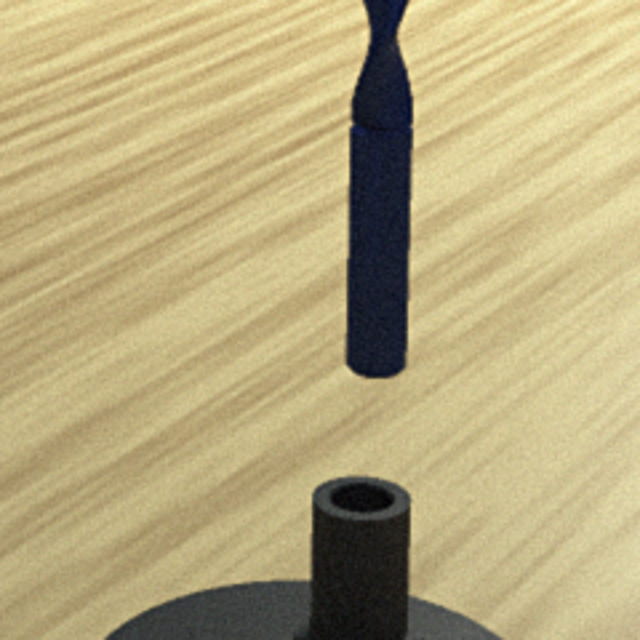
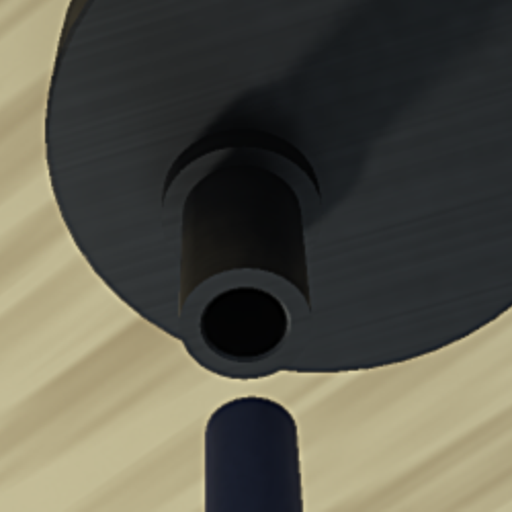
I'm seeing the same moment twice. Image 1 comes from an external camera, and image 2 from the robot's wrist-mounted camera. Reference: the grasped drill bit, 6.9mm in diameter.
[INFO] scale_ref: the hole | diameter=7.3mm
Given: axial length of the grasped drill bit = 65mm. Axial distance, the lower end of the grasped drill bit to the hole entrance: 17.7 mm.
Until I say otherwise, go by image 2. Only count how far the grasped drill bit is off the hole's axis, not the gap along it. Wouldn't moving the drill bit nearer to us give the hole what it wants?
No
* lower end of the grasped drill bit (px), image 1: (376, 369)
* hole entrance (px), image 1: (361, 497)
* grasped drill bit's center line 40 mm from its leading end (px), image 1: (383, 29)
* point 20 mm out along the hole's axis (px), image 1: (365, 339)
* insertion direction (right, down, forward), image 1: [0.02, 0.96, 0.29]
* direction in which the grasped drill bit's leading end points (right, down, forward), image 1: [0.02, 0.96, 0.29]
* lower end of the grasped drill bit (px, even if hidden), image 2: (250, 427)
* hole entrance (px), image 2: (245, 325)
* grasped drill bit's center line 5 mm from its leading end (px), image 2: (252, 473)
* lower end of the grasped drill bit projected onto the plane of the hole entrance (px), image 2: (245, 291)
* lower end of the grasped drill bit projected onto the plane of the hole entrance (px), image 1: (372, 510)
